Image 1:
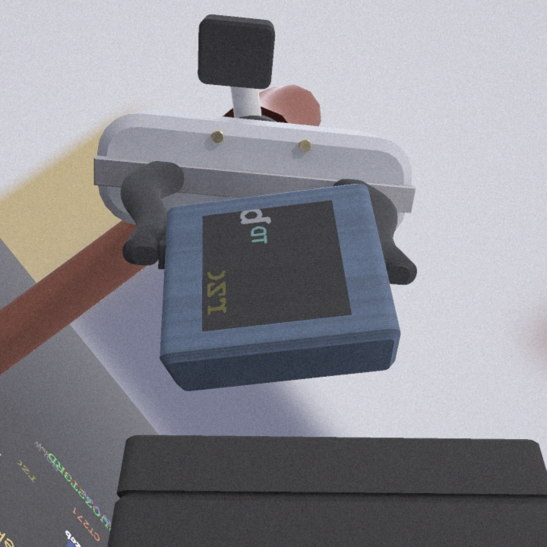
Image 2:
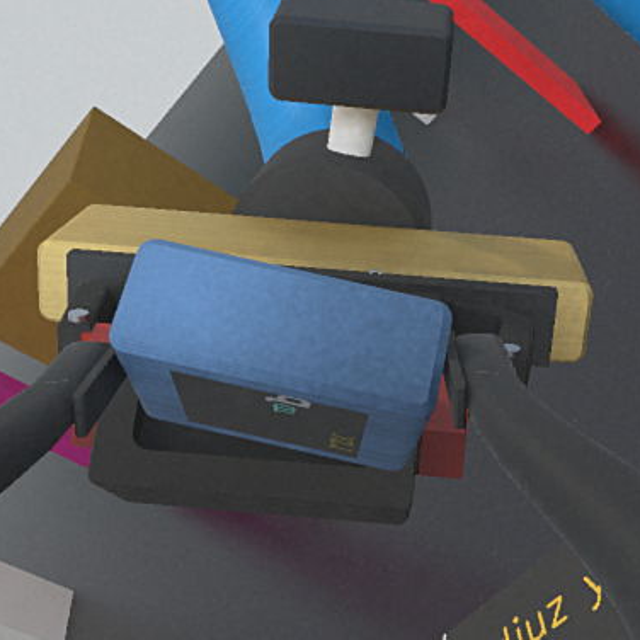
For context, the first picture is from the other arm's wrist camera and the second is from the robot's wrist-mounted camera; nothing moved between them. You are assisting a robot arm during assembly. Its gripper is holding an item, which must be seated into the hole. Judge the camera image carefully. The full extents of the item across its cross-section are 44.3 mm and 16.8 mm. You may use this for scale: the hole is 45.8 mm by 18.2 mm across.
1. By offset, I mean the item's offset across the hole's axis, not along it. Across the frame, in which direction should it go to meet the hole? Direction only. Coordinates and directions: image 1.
right
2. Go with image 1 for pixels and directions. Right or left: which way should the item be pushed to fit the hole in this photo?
It should be pushed to the right.
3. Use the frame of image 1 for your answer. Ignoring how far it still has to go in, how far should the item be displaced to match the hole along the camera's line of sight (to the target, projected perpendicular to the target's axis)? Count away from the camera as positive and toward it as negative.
-1 mm
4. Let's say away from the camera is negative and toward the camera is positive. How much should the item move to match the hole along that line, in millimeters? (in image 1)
+1 mm
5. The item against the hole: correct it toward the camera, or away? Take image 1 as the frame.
toward the camera
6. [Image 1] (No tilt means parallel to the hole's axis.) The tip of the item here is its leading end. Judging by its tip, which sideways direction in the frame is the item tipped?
Right
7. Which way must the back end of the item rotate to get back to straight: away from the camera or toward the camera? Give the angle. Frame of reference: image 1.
Away from the camera, 3.4°
